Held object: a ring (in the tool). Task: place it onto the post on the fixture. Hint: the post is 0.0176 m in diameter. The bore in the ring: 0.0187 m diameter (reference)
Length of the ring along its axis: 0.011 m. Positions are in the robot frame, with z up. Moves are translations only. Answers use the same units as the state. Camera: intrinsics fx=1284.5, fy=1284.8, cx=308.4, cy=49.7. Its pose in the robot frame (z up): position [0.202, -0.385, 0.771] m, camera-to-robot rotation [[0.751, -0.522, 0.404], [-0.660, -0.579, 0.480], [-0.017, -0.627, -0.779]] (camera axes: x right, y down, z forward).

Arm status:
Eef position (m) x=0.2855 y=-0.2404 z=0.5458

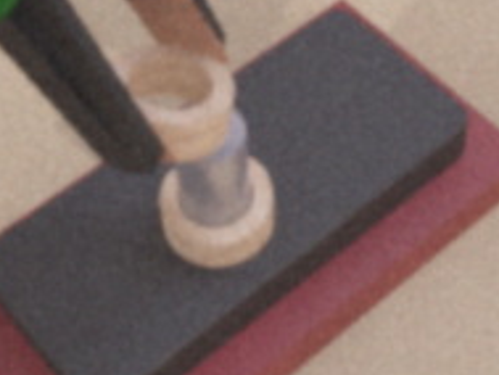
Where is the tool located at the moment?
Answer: x=0.2855 y=-0.2404 z=0.5458

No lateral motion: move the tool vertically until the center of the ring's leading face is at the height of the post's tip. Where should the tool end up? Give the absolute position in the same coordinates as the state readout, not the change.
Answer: x=0.2855 y=-0.2404 z=0.5328
